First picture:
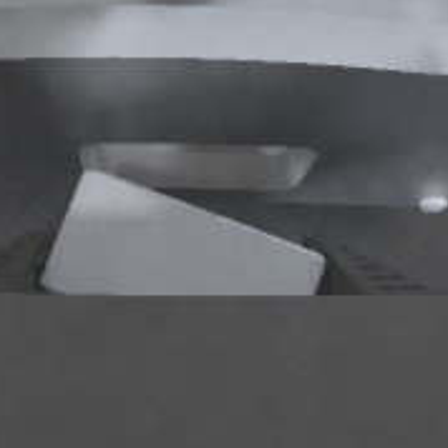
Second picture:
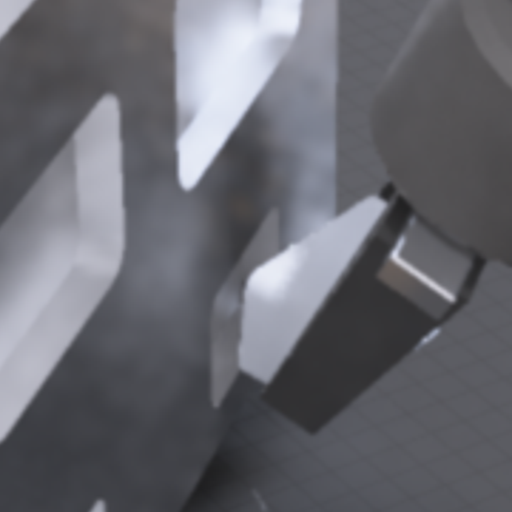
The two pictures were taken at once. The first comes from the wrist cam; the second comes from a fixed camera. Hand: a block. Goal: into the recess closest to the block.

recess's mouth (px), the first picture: (196, 168)
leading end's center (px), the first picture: (203, 221)
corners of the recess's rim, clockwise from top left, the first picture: (76, 143), (324, 148), (292, 190), (88, 187)
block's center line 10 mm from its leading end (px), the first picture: (183, 273)
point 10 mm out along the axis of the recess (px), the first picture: (197, 218)
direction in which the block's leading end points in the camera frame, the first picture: [0.36, -0.93, 0.06]
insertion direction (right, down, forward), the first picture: [0.01, -0.98, 0.19]
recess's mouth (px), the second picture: (246, 304)
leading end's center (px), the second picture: (306, 280)
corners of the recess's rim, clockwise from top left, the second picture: (278, 197), (279, 303), (212, 415), (210, 305)
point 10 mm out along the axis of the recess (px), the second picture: (293, 312)
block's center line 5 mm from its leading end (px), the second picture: (326, 291)
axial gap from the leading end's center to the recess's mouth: 12.6 mm
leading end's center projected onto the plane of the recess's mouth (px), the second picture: (246, 270)
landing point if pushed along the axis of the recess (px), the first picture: (202, 154)

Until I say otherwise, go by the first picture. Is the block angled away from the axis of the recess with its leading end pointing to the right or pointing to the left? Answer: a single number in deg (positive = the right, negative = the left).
21

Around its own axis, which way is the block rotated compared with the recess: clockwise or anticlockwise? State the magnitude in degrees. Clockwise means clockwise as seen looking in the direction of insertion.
anticlockwise, 1°

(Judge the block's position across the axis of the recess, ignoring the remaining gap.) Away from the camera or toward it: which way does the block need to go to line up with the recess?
away

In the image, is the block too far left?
No

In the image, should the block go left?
Yes

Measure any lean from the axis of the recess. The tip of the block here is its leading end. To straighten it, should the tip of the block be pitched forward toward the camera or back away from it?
The tip should be pitched back away from the camera.

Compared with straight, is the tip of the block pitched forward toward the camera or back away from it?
The tip is pitched forward toward the camera.

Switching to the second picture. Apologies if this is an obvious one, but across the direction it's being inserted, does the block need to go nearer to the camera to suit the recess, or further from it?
further
